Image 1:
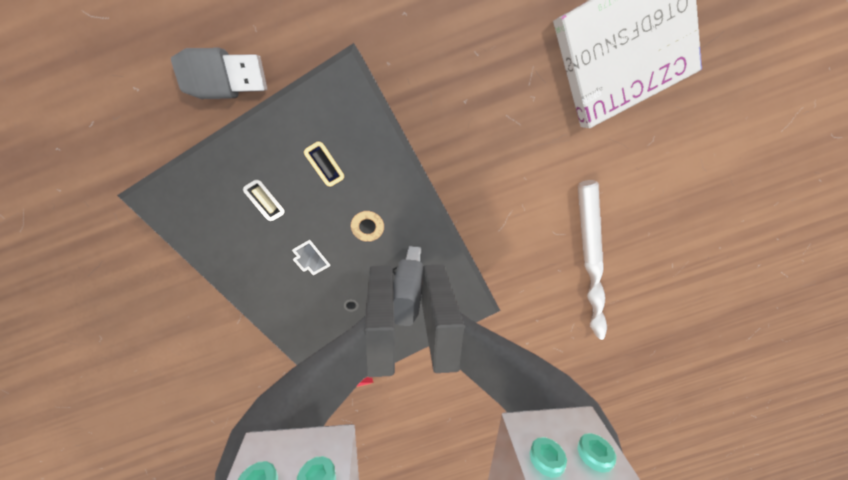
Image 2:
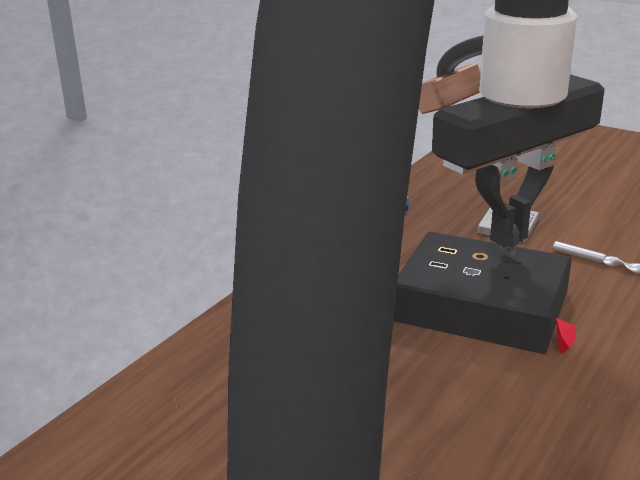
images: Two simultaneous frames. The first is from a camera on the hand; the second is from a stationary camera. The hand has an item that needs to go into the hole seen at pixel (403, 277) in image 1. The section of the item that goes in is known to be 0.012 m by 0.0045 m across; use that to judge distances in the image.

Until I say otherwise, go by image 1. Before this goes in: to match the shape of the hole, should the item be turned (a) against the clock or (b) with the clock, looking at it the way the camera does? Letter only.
a
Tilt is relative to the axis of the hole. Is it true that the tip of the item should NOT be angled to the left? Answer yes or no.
no
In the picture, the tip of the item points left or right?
right
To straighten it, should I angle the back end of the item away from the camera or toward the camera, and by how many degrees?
Toward the camera, 5 degrees
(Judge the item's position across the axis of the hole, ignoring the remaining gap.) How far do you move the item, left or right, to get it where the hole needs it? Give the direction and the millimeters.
5.6 mm left
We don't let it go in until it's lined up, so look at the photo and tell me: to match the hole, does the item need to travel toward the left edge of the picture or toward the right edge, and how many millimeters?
Toward the left edge, 5.6 mm
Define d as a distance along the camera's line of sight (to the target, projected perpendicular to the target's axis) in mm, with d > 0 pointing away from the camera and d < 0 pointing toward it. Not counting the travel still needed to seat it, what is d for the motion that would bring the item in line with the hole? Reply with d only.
10.0
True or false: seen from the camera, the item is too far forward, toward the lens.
True
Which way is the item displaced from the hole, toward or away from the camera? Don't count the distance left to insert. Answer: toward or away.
toward
